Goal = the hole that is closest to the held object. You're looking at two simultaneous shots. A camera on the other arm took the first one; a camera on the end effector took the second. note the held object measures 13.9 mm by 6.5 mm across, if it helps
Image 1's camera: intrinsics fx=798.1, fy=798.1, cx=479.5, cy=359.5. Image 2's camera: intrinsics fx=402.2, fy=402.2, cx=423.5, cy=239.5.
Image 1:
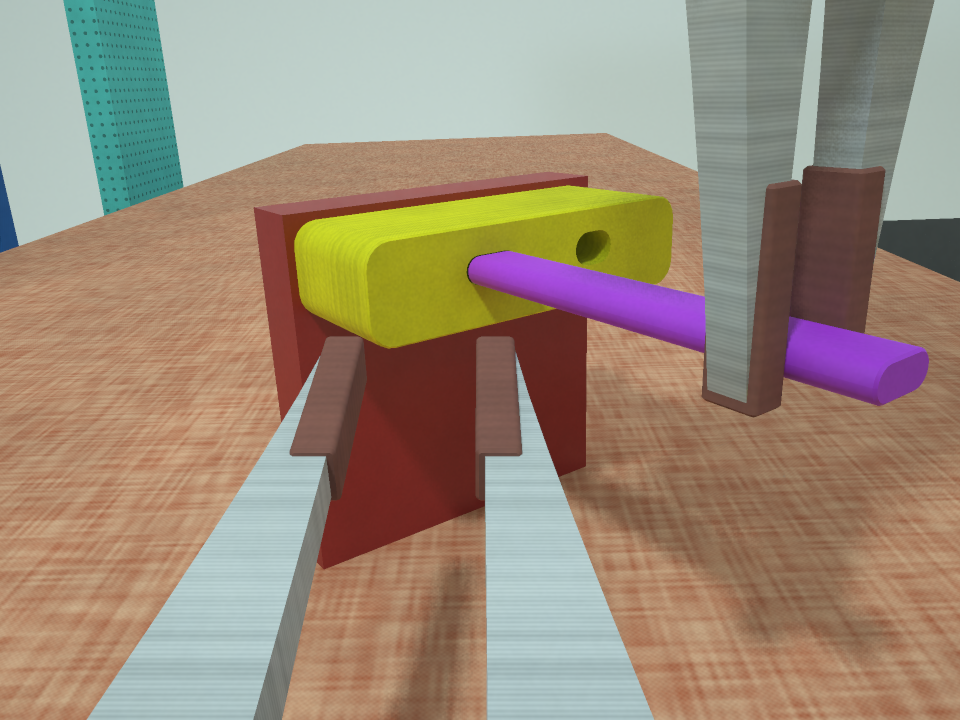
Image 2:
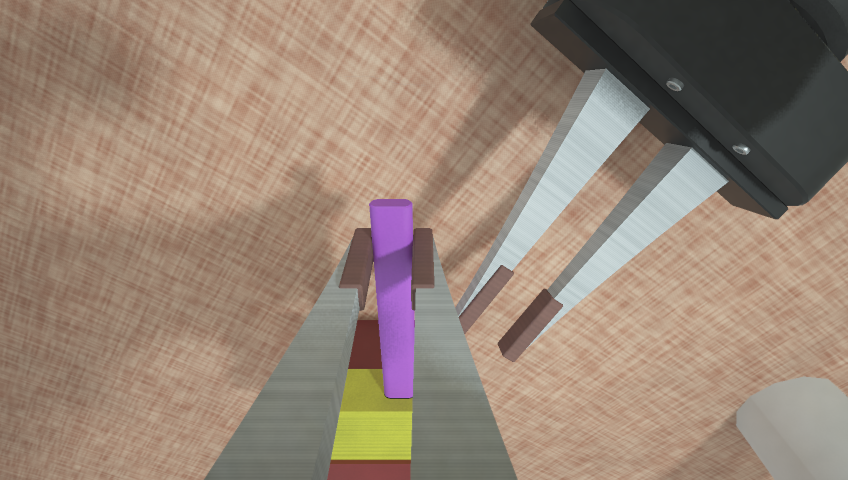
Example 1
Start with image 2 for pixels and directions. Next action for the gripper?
It's lined up and straight, so push it straight in.
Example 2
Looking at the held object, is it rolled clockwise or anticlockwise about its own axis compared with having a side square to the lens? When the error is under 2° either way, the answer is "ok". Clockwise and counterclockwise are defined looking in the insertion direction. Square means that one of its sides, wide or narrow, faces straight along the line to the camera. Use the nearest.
Clockwise
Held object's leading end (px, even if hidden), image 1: (492, 267)
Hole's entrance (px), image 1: (492, 267)
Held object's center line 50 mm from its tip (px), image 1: (660, 312)
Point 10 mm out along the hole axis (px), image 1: (519, 274)
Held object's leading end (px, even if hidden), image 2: (399, 392)
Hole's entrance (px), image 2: (399, 392)
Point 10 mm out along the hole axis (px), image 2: (399, 377)
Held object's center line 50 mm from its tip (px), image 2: (395, 306)
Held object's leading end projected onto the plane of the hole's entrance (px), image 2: (399, 392)
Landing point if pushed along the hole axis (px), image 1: (492, 267)
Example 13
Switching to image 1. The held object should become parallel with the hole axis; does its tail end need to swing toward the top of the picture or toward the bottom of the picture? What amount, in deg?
0.0°
